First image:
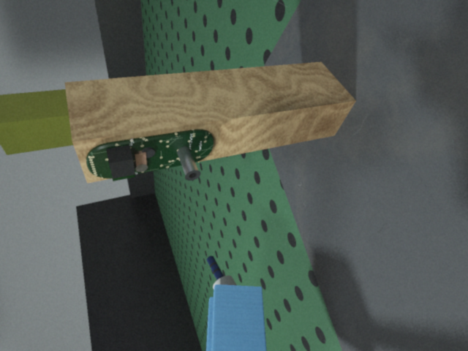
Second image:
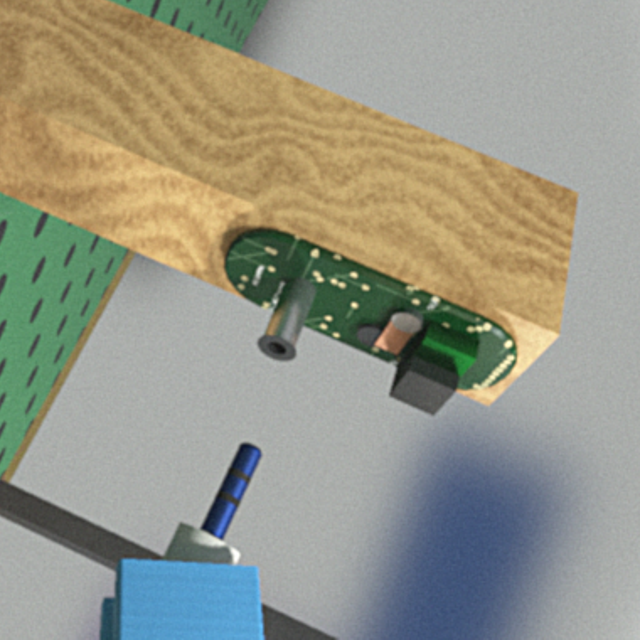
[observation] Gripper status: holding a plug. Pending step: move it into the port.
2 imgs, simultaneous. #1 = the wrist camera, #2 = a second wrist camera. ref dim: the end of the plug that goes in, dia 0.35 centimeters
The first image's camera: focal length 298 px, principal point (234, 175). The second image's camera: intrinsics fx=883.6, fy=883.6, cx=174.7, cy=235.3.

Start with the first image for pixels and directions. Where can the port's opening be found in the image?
(192, 175)
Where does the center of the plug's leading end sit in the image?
(209, 257)
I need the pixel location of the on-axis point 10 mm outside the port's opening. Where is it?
(199, 193)
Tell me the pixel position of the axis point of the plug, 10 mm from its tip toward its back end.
(218, 275)
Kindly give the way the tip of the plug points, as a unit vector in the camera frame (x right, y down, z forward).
[-0.45, -0.57, 0.69]
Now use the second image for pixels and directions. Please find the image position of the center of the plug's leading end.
(252, 446)
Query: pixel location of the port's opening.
(276, 348)
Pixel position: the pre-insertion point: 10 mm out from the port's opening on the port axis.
(259, 392)
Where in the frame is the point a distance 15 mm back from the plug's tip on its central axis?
(206, 545)
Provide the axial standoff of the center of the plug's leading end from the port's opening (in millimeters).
32 mm
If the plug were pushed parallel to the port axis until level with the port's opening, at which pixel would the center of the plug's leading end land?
(313, 284)
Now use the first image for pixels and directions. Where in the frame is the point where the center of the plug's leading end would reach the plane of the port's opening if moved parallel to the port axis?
(189, 200)
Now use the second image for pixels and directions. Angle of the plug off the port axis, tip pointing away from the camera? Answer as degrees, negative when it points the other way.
-16
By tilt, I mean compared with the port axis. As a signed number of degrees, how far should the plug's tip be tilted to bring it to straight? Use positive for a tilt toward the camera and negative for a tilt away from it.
-16°
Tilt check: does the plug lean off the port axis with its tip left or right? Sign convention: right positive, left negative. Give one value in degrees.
4
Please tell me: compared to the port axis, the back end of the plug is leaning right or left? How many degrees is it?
left, 4 degrees
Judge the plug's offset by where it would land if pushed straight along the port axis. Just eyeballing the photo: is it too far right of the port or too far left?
It's too far right.
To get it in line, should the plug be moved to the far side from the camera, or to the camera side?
To the far side from the camera, 21 mm.
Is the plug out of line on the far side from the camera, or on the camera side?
On the camera side, 21 mm.
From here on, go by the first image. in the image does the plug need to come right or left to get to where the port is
right
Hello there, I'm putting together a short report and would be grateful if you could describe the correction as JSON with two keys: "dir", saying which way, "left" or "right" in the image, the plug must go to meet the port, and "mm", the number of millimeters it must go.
{"dir": "right", "mm": 6}
